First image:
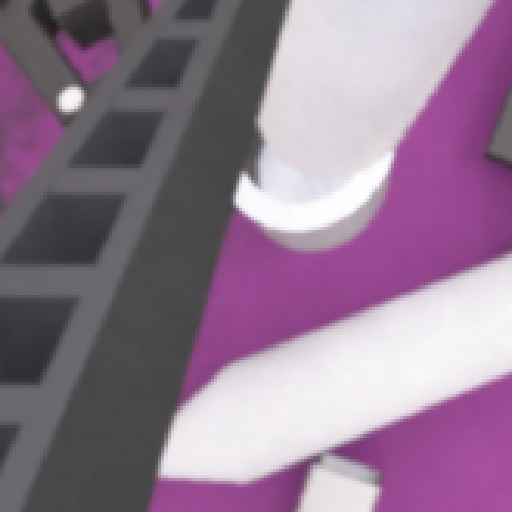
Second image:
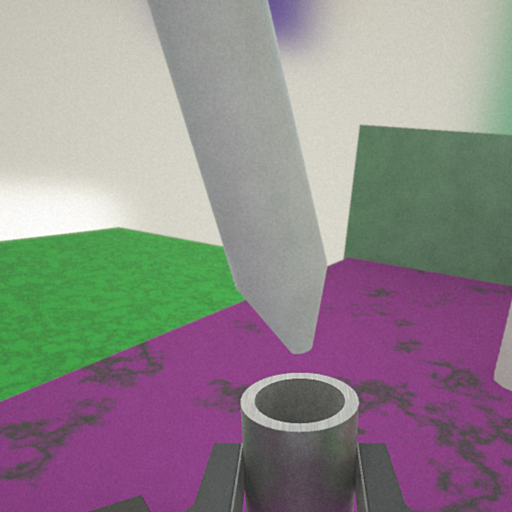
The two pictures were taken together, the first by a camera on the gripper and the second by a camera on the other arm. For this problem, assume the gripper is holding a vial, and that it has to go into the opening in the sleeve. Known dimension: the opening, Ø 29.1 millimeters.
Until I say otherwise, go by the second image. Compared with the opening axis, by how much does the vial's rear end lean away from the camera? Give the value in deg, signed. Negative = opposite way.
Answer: -2

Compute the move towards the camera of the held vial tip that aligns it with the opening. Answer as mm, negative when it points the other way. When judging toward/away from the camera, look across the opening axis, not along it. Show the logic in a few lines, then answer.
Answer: Tip at (301, 348), opening at (299, 399)
Gap along the axis ≈ 15.4 mm
Pushed straight in, it lands at (301, 391)
Its miss has a component of 7.7 px farther from the camera
Scale that way ≈ 1.5 px/mm
Offset = 7.7 / 1.5 = 5.1 mm
Answer: +5.1

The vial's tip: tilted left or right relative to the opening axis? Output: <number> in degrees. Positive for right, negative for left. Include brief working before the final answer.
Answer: Tip at (301, 348)
50 mm back along its center line: (259, 192)
If it were straight, that would be at (301, 186)
The difference has a component of 41.8 px left
At about 3.55 px/mm, that's 41.8 / 3.55 = 11.8 mm
Its rear end leans asin(11.8 / 50) = 14° that way, so its tip points right
Answer: +14
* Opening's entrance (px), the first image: (307, 127)
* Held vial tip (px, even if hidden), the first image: (313, 140)
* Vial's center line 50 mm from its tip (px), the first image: (362, 42)
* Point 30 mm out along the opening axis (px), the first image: (300, 102)
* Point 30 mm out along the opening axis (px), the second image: (299, 310)
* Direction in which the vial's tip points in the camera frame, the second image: [0.23, 0.89, 0.39]
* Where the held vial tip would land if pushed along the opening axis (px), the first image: (316, 151)

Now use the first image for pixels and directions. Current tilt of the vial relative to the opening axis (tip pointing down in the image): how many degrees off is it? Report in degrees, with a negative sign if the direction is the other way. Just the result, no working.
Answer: +10

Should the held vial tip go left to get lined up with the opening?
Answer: Yes

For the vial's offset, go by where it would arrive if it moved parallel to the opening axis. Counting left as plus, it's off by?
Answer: -2.5 mm
